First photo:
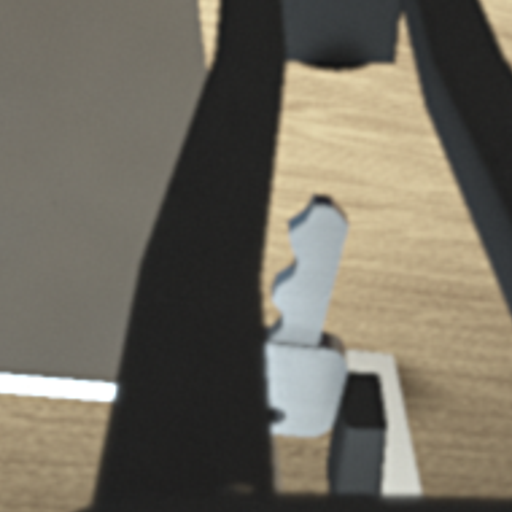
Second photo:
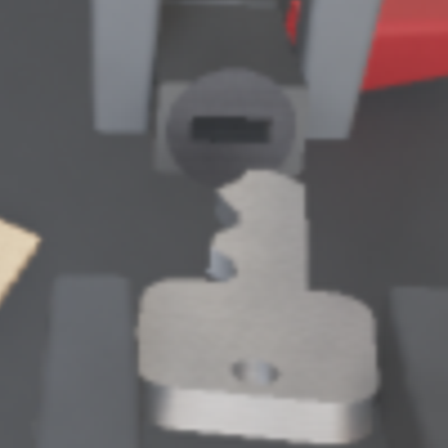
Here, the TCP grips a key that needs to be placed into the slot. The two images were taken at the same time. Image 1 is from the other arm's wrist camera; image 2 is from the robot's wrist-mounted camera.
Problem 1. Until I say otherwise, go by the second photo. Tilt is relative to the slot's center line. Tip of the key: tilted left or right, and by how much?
Right by 7°
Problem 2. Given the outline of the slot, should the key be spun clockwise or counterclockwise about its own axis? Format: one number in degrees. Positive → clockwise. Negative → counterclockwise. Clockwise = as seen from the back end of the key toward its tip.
0
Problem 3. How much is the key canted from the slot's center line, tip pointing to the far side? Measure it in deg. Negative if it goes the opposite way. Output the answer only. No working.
+2
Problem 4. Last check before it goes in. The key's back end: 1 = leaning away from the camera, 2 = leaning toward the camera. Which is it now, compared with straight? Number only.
2
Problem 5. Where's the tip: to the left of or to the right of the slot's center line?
Right
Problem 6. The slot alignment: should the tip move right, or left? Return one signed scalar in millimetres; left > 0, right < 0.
+1.6
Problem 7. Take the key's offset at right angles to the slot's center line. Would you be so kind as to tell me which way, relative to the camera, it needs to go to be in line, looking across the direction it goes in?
Away from the camera
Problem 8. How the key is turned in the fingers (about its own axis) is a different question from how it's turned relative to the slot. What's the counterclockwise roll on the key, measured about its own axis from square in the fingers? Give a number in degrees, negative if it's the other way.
0
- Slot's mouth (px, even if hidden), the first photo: (330, 42)
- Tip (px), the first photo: (322, 200)
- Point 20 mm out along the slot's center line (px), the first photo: (320, 157)
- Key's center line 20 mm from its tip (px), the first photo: (297, 302)
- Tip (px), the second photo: (260, 182)
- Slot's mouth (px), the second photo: (231, 129)
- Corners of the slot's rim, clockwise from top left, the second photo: (191, 115), (272, 118), (270, 144), (189, 141)
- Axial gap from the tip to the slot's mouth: 24.4 mm
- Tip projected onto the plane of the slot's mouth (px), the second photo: (236, 95)
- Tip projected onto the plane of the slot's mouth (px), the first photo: (335, 59)
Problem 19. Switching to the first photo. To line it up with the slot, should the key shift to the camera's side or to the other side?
the other side
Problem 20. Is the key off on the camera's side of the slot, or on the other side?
the camera's side
